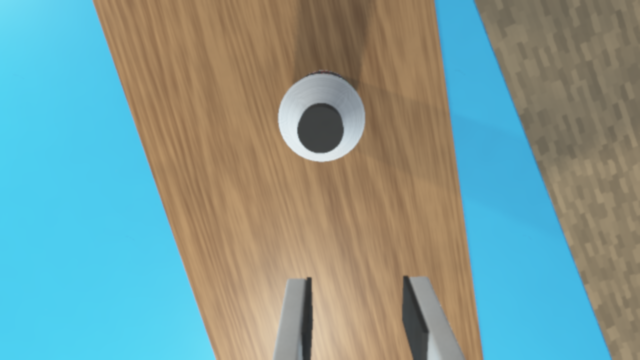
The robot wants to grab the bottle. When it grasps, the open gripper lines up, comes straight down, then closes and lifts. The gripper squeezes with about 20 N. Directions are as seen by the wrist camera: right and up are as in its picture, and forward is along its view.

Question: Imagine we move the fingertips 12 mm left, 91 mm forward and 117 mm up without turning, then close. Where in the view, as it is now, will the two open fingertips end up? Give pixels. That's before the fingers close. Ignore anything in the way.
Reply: [295, 72] and [354, 71]

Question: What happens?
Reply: The fingers miss it, and close on air.
